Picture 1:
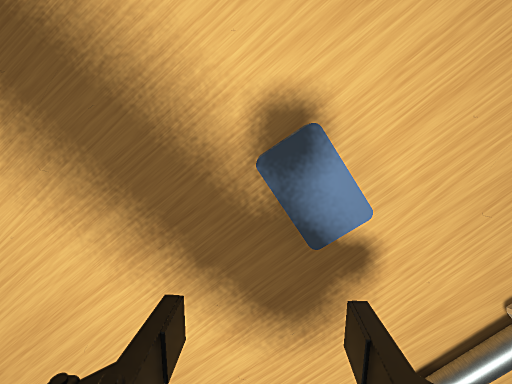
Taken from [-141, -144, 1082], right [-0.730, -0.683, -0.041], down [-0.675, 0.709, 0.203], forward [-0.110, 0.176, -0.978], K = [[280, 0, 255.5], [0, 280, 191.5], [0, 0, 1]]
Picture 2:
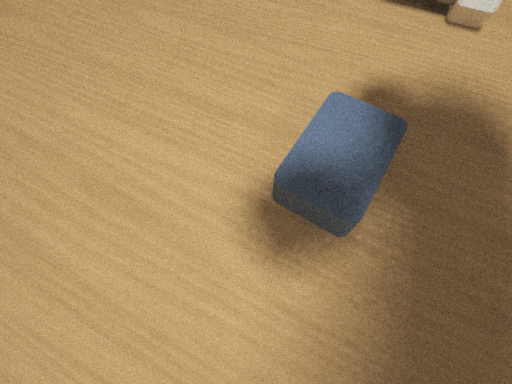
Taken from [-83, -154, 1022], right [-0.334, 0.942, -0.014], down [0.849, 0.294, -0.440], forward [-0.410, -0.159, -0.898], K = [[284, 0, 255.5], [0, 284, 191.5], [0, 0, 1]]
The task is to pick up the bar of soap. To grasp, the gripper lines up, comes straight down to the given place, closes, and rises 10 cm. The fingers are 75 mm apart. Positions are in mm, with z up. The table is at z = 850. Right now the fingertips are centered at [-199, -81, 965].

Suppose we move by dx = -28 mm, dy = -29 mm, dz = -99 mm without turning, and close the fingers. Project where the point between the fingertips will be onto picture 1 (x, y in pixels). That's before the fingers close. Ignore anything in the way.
[315, 240]

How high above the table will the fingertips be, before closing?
16 mm

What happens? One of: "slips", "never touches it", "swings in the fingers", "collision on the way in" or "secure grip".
slips
